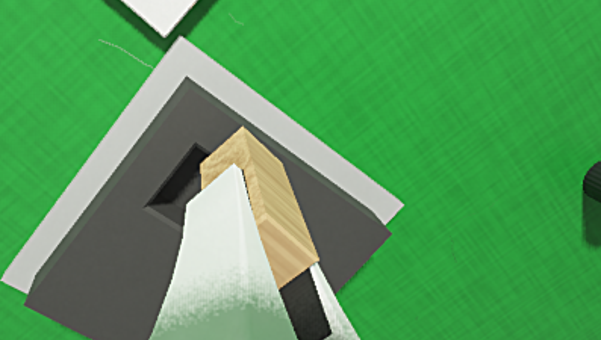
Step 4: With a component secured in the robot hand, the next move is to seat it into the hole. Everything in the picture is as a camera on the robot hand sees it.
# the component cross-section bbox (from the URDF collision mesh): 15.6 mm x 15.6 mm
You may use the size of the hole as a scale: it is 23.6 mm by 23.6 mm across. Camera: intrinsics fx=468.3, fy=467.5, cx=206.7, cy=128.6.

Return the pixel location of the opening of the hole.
[203, 199]
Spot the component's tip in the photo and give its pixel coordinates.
[241, 162]
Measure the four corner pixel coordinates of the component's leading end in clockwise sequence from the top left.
[203, 162], [242, 128], [278, 162], [239, 194]
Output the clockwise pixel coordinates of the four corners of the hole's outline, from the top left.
[196, 147], [258, 190], [210, 246], [147, 208]
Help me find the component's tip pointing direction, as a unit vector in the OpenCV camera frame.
[-0.04, -0.41, 0.91]
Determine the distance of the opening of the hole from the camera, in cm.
14.1 cm
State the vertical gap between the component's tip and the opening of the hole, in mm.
8
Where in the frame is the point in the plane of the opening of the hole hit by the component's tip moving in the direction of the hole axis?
[236, 151]
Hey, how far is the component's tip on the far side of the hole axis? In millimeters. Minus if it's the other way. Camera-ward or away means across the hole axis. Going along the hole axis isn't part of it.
-12
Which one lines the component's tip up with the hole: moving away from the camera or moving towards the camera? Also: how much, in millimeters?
12 mm away
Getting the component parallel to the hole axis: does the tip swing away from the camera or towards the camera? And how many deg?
4° away
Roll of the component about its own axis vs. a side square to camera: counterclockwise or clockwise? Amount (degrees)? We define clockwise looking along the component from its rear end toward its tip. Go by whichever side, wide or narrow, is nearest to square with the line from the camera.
32° counterclockwise
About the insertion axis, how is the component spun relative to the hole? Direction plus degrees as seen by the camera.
CW 7°
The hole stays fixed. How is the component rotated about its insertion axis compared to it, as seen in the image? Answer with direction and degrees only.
clockwise 7 degrees
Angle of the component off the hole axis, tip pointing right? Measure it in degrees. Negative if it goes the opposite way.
5
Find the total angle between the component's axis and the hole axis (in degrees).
6
